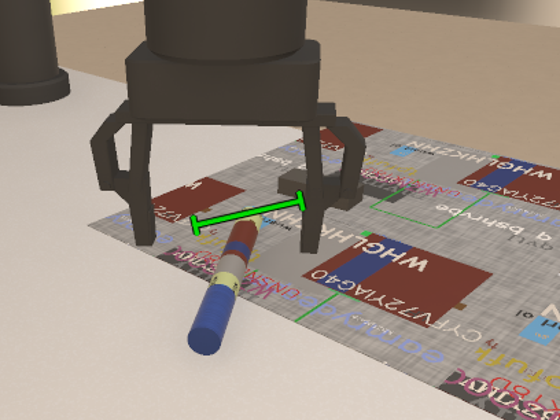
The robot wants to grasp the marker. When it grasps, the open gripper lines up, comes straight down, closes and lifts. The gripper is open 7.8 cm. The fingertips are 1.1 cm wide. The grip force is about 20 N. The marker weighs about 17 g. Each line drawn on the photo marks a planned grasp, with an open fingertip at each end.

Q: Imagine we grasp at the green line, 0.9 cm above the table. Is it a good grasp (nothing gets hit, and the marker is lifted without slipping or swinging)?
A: No.
